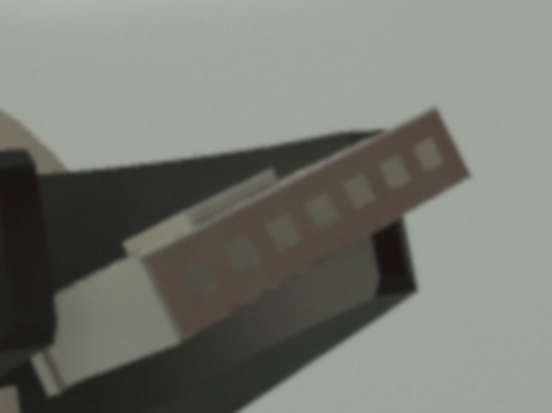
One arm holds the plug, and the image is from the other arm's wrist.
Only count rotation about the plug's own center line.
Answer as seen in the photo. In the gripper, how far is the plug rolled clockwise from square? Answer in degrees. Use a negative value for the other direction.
-18

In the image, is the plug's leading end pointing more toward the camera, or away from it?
toward
